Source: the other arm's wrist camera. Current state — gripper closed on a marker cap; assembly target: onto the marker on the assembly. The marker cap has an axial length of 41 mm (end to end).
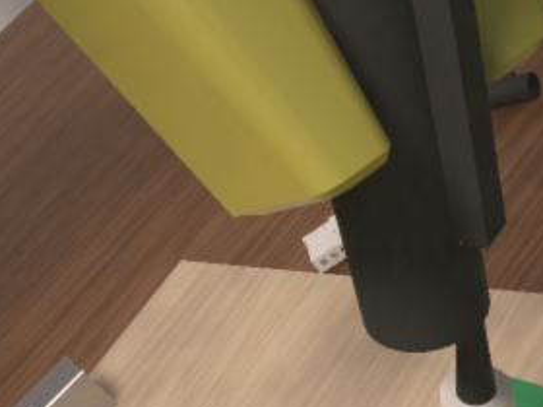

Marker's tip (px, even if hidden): (467, 302)
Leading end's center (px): (427, 312)
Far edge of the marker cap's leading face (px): (423, 273)
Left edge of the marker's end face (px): (454, 303)
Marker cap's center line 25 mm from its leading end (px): (361, 7)
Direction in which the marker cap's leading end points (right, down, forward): [0.17, 0.75, 0.63]
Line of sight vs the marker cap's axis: 51.1 degrees
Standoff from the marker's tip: 2.6 mm
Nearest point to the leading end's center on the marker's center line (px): (465, 278)
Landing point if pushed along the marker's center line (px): (430, 336)
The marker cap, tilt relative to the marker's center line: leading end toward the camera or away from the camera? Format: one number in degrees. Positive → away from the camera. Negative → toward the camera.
-3.6
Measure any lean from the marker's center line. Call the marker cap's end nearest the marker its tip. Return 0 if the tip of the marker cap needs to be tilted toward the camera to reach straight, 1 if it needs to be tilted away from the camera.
1
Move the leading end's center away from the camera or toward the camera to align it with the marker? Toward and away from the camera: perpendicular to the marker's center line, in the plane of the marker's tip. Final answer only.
Away
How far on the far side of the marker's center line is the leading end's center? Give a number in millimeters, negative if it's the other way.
-3.4
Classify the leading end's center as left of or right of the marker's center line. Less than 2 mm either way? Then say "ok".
Left
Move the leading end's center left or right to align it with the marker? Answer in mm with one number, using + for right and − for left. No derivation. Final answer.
3.3
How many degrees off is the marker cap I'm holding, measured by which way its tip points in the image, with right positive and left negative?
3.7°
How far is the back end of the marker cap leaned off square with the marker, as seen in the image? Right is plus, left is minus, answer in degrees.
-3.7°
